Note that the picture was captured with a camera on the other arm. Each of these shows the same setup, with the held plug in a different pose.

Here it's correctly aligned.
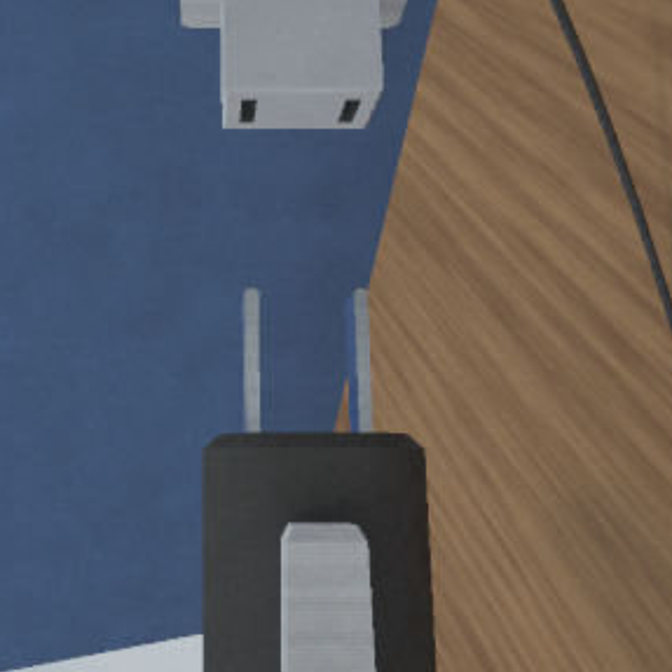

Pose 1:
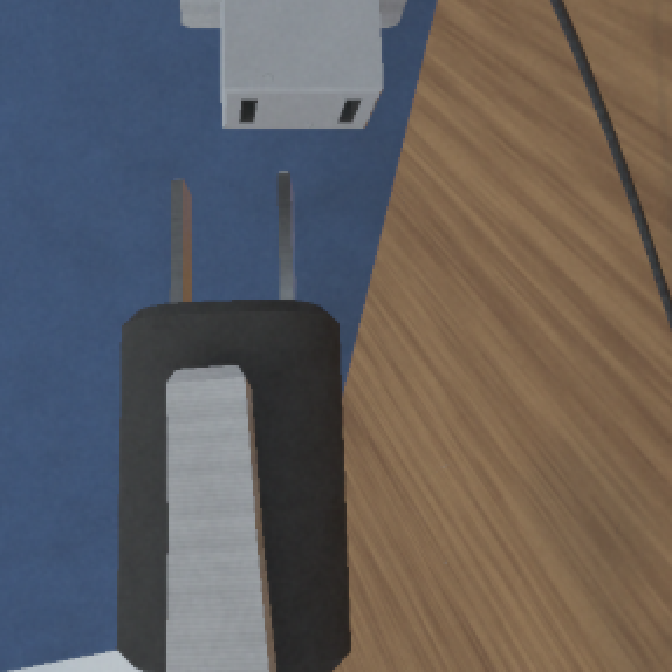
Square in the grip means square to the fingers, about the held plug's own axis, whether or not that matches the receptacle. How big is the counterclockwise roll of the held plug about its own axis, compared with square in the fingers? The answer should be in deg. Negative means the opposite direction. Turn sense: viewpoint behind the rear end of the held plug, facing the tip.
0

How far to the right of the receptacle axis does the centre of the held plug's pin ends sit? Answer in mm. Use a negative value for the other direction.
-8.2

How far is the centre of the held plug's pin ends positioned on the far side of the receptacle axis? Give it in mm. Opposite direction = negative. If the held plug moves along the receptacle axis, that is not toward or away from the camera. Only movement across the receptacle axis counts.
-2.1

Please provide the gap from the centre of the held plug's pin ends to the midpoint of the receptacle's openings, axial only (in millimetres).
9.9 mm

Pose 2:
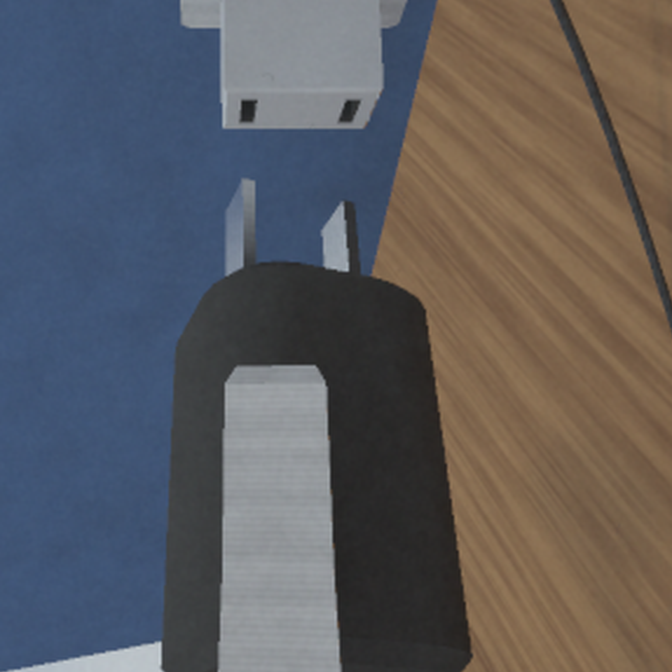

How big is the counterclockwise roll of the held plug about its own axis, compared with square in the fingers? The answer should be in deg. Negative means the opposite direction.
-25

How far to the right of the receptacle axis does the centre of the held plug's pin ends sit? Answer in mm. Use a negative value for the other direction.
-1.4

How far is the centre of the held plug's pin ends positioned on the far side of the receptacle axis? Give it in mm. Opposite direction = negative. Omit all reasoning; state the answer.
-0.9

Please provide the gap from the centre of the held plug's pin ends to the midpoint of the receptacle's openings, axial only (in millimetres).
12.5 mm
